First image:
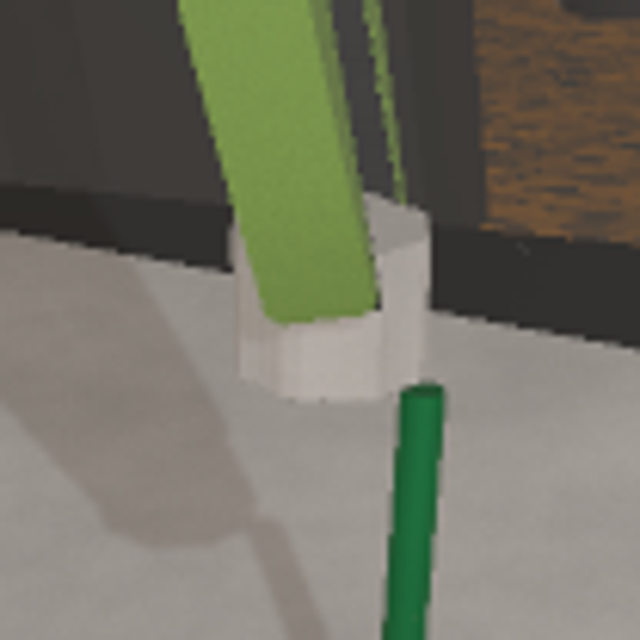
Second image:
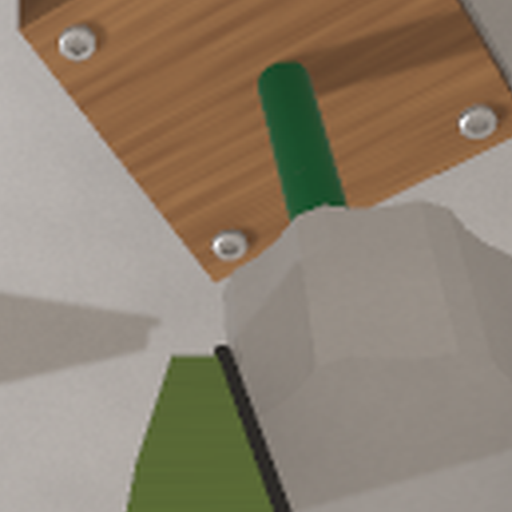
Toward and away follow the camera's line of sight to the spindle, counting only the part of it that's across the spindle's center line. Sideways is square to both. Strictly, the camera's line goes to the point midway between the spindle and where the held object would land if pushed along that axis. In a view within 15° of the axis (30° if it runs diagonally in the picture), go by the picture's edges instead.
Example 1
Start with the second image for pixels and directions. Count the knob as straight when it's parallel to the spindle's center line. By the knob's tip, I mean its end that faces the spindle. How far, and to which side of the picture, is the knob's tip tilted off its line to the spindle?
3° to the right

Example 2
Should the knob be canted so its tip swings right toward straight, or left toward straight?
Left

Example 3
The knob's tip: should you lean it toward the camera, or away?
toward

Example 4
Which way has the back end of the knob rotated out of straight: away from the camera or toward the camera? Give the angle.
Toward the camera, 3°

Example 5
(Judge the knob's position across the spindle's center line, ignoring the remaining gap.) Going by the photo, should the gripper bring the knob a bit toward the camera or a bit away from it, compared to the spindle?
A bit away from the camera, 13.4 mm.

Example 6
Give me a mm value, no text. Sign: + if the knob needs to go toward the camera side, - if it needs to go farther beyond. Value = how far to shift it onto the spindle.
-13.4

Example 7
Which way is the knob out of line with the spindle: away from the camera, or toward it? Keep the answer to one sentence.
It is out of line toward the camera.
